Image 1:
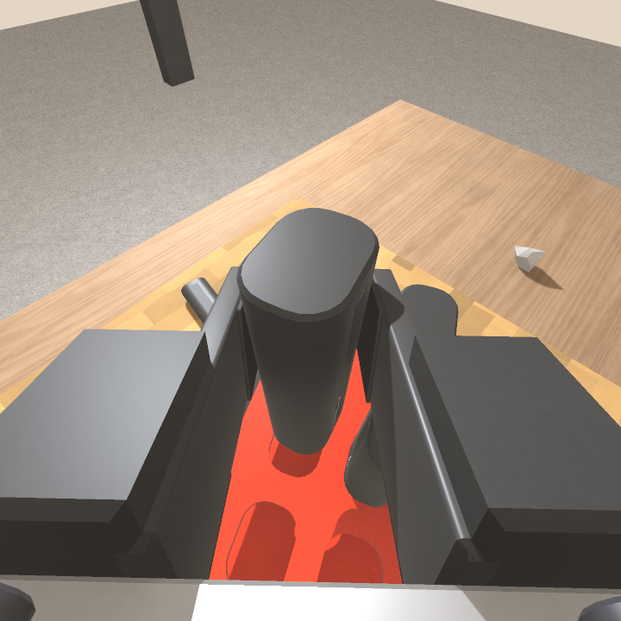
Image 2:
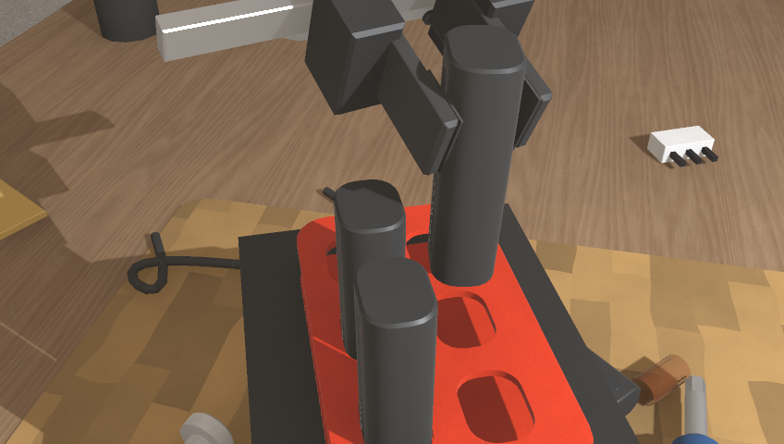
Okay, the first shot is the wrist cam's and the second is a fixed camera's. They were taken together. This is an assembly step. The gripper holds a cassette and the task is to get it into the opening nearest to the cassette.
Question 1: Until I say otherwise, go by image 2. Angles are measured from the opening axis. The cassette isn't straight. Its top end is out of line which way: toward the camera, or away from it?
toward
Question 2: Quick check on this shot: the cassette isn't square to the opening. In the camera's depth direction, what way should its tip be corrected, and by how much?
Toward the camera, 2°
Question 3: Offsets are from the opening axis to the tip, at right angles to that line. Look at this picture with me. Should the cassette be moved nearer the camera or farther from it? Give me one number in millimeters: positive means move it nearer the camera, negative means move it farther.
-2.9 mm
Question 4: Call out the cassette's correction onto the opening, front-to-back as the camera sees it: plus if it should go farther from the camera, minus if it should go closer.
+2.9 mm
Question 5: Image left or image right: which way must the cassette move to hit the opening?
Image right
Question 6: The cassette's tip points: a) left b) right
a
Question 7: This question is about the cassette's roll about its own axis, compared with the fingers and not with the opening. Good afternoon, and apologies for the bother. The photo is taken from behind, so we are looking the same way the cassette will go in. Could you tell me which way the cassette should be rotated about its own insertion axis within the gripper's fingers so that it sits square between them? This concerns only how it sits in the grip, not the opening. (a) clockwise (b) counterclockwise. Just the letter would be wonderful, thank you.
b
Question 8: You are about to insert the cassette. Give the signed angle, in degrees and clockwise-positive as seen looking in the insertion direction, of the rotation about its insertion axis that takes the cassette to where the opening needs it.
-9°
